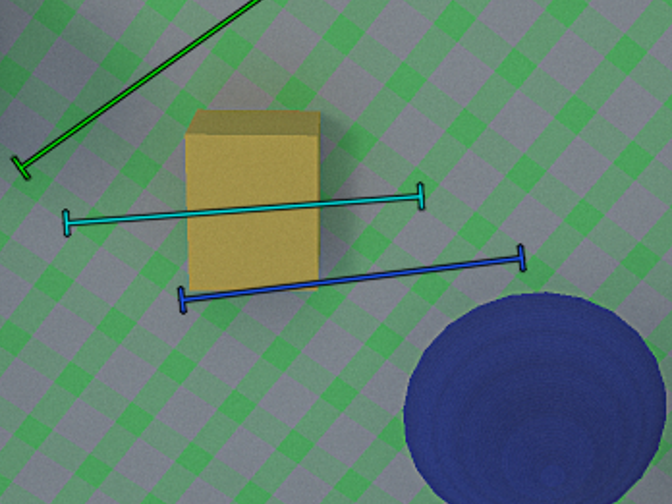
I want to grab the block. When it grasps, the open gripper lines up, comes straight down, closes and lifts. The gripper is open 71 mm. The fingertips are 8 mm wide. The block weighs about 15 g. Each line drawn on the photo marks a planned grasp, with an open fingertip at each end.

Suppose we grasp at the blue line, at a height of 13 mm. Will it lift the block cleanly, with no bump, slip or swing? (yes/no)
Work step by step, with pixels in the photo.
Open fingertips: [182, 300] and [521, 258]
Way in: clear.
The fingers overlap it by 7 mm from their tips.
They only catch its edge, so the first finger pushes it aside.
Answer: no
